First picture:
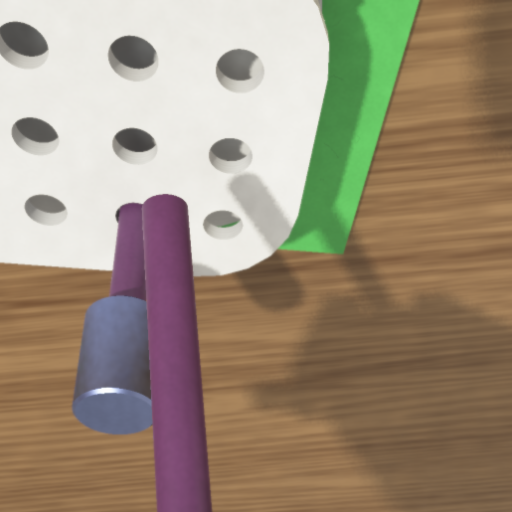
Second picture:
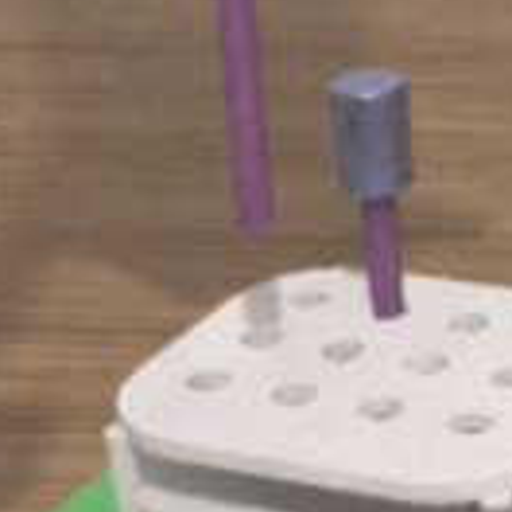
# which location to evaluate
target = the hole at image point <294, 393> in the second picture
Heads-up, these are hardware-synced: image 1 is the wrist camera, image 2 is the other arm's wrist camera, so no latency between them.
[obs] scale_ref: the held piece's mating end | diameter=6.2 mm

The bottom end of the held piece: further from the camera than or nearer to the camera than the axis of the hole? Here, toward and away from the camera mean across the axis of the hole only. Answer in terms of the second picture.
further

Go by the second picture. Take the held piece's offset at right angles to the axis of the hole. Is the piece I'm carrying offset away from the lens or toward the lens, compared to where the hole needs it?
It's offset away from the lens.

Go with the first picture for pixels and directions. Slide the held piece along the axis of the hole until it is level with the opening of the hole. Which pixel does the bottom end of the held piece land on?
(174, 86)

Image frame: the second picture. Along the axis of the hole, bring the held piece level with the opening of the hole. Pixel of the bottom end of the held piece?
(273, 377)

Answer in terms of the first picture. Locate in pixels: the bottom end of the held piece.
(165, 208)

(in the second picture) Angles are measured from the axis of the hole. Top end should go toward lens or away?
toward

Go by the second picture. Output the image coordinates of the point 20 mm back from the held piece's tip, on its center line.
(244, 102)

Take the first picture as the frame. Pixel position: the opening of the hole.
(133, 59)

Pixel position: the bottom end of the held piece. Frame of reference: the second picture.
(256, 224)

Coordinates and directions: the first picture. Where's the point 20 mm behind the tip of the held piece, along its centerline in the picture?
(173, 339)

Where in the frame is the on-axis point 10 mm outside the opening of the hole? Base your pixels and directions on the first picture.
(128, 99)

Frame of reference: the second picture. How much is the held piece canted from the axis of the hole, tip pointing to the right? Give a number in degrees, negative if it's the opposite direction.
-1

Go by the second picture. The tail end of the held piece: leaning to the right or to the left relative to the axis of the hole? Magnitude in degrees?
1° right

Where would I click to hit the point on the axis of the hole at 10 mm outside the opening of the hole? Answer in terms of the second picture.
(288, 338)

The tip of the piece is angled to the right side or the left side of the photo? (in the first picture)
It is angled to the left side.

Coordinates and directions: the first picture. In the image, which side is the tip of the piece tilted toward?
Left
